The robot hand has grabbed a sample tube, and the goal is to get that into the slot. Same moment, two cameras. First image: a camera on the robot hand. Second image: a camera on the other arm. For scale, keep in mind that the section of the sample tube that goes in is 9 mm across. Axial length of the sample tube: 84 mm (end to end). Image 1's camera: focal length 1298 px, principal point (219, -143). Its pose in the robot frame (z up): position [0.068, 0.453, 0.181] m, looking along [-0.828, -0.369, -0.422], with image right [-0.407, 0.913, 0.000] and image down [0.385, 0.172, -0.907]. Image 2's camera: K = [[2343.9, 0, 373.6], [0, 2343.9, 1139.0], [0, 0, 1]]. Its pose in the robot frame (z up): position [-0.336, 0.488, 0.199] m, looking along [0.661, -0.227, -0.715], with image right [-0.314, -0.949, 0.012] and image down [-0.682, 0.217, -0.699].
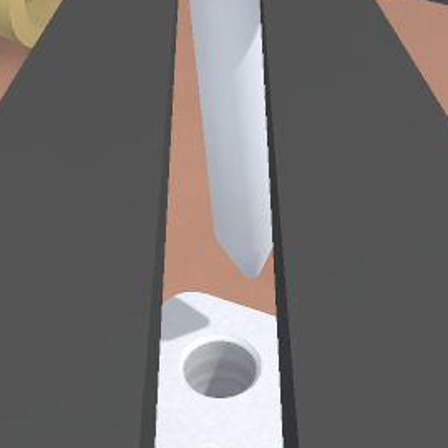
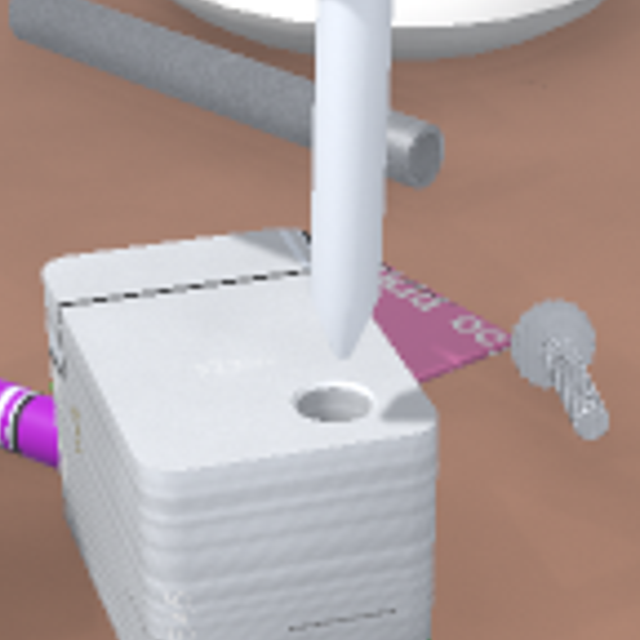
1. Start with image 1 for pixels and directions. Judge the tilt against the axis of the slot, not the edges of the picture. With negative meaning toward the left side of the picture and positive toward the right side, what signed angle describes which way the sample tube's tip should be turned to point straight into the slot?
-5°

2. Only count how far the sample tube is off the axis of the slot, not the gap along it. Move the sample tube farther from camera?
No

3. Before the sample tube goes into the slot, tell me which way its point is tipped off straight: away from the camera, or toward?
Away

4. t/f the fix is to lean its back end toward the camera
false
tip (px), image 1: (251, 272)
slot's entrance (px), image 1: (220, 365)
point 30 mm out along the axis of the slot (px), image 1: (220, 193)
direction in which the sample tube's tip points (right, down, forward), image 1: [0.08, 0.89, 0.46]
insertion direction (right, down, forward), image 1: [0.00, 0.91, 0.42]
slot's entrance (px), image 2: (334, 401)
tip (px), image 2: (342, 355)
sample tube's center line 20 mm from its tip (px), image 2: (347, 200)
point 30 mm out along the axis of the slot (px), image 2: (334, 183)
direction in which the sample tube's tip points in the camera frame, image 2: [-0.04, 0.76, 0.65]
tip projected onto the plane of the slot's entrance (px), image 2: (342, 430)
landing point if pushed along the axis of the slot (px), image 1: (250, 329)

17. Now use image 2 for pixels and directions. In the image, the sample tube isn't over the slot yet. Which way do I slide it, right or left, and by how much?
Left, 1.1 mm

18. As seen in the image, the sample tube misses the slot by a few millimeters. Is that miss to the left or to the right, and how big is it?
To the right, 1.1 mm

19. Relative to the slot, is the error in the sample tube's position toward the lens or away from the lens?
Toward the lens

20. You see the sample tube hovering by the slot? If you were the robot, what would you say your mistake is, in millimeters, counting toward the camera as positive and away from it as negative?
+7.8 mm
